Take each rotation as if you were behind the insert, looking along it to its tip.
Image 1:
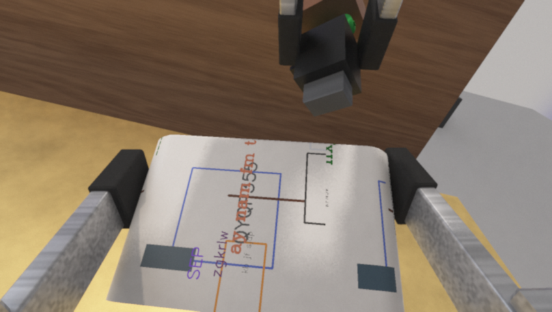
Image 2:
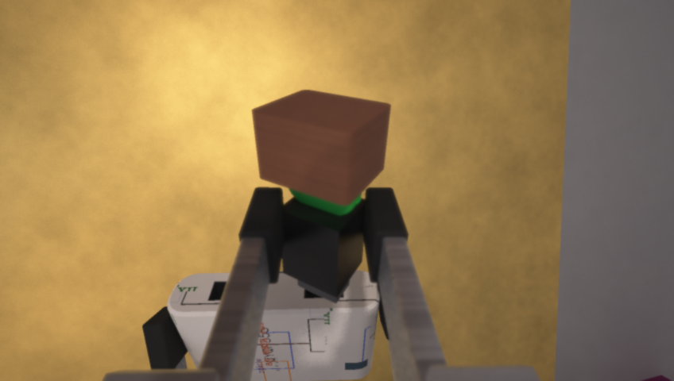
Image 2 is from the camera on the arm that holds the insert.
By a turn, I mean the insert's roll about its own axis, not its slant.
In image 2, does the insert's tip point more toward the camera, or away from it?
away
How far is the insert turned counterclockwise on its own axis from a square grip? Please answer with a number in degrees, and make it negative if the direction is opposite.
-31
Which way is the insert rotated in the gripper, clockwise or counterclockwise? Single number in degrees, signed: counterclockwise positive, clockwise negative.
-31
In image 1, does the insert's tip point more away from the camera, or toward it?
toward
